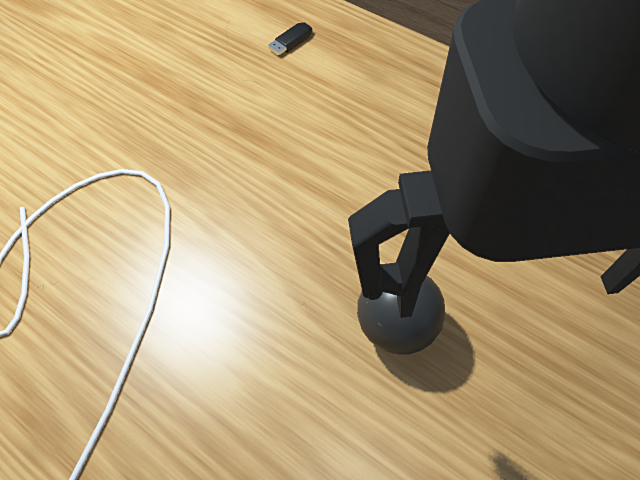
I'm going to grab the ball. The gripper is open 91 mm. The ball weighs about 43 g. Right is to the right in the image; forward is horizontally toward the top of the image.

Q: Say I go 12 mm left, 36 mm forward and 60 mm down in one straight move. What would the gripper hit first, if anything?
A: The ball
